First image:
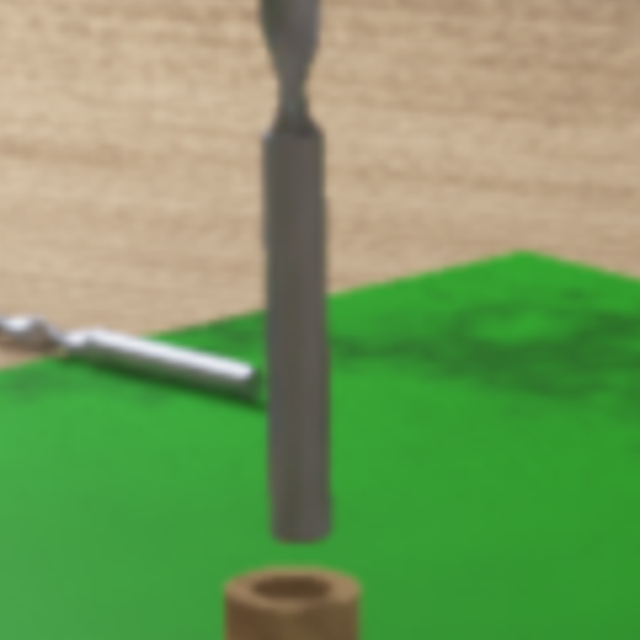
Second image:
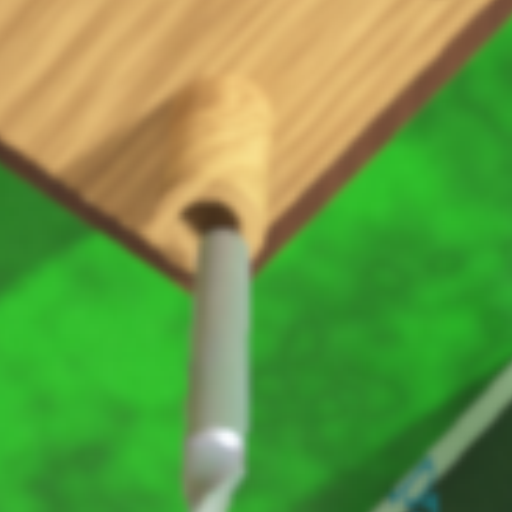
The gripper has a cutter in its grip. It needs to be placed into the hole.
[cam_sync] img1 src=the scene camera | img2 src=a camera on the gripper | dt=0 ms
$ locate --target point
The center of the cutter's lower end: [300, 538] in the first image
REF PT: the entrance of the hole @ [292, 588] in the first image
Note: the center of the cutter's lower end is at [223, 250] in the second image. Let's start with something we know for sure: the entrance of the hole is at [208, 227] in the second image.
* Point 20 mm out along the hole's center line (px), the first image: [290, 339]
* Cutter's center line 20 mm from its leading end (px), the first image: [295, 286]
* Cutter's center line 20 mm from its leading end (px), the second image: [217, 372]
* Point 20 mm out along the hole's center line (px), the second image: [192, 350]
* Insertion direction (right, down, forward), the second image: [0.02, -0.50, 0.86]
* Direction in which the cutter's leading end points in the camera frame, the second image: [-0.02, -0.48, 0.88]
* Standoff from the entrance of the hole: 3.6 mm
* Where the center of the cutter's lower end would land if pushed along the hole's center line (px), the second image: [225, 229]
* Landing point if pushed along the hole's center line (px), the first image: [301, 582]

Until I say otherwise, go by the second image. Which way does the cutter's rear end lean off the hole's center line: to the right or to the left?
Right

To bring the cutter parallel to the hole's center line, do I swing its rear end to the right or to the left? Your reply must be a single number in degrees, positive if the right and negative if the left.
-2

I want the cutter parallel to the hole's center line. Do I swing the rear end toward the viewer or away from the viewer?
Away

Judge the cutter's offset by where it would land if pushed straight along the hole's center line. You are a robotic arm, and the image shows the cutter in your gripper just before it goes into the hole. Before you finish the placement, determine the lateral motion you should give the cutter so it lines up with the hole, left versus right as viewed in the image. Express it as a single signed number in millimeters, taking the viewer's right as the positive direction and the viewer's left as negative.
-1.6 mm

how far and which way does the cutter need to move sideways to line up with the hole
1.6 mm left

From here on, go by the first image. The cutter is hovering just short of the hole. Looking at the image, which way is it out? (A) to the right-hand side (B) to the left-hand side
A

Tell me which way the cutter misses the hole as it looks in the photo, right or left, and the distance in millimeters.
Right, 0.7 millimeters
